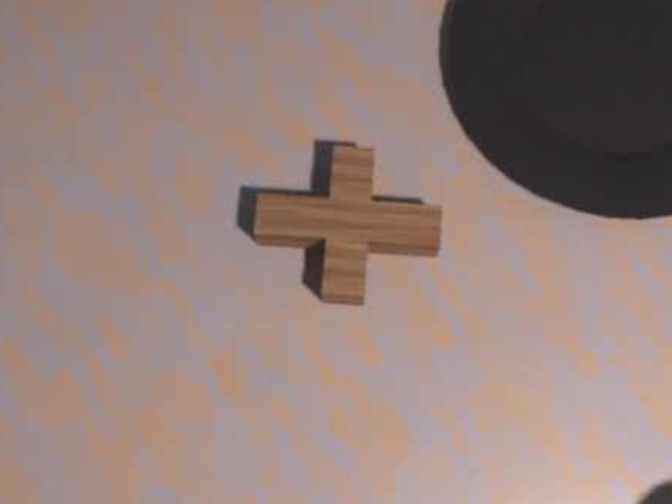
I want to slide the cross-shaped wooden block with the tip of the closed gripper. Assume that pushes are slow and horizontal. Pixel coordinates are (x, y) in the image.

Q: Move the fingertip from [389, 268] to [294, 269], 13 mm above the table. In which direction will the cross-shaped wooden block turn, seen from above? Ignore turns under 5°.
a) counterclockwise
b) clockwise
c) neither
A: b
